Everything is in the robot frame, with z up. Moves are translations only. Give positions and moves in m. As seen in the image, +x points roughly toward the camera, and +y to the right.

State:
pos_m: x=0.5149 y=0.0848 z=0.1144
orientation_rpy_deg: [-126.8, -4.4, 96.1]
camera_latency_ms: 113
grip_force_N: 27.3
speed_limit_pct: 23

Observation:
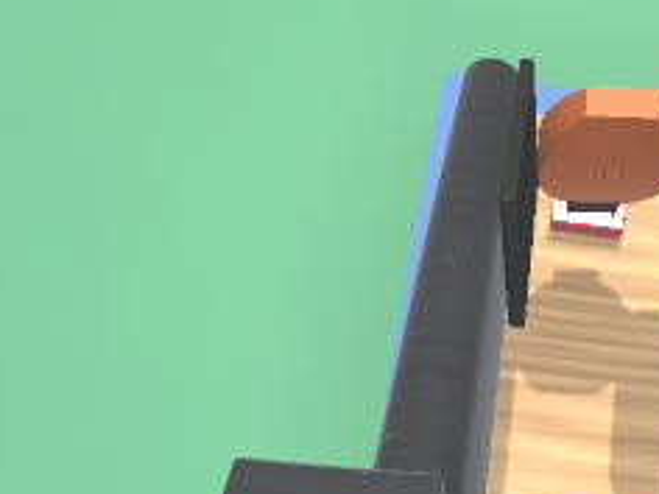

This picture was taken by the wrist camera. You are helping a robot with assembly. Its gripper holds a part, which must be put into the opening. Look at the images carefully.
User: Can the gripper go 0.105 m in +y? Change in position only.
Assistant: x=0.0000 y=0.1050 z=0.0000
